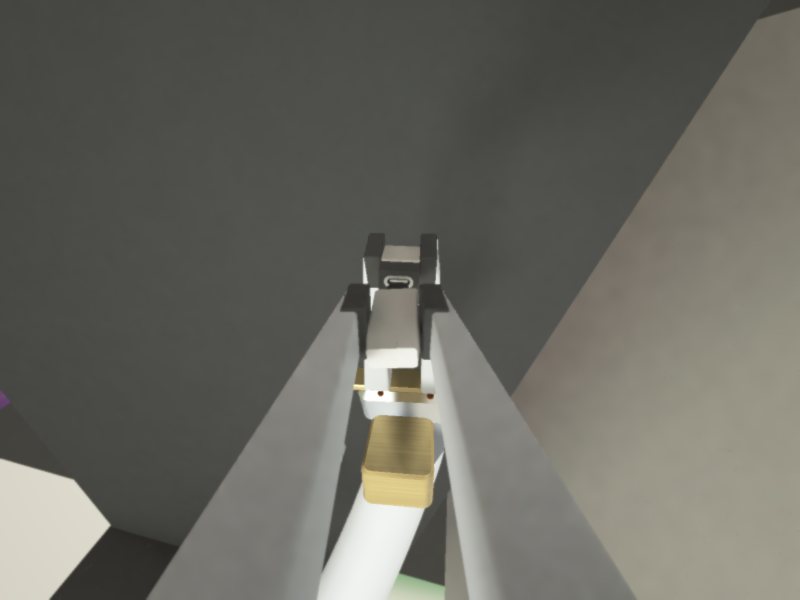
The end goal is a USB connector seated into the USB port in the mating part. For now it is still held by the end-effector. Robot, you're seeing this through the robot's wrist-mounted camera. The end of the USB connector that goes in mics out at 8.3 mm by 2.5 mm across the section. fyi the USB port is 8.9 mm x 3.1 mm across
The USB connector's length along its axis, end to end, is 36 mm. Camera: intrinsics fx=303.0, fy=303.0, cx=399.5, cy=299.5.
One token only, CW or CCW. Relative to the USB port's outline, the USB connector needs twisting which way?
CW

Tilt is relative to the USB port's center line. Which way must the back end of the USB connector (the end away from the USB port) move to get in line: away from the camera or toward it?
Toward it

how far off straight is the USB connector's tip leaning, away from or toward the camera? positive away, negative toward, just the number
-3.0°

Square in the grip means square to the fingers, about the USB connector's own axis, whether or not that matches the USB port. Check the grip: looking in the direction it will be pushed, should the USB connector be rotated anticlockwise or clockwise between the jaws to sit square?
It should be rotated clockwise between the jaws.

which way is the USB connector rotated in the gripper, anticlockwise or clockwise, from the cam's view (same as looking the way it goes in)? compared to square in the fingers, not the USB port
anticlockwise

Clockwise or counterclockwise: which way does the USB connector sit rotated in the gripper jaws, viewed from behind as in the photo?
Counterclockwise

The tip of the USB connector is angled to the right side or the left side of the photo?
It is angled to the left side.

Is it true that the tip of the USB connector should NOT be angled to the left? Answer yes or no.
yes
